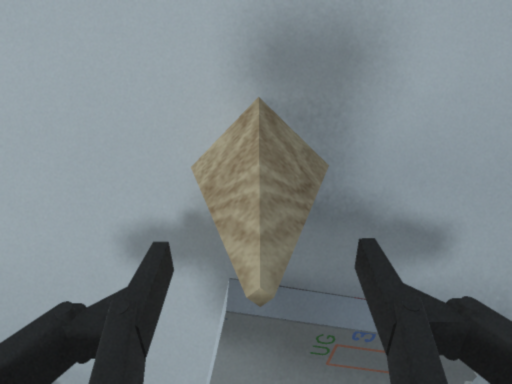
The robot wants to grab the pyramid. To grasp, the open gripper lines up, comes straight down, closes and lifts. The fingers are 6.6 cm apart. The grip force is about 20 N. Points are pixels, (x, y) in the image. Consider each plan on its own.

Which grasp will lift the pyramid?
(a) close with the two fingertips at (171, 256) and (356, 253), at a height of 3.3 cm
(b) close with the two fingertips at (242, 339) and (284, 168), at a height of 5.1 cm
(b)
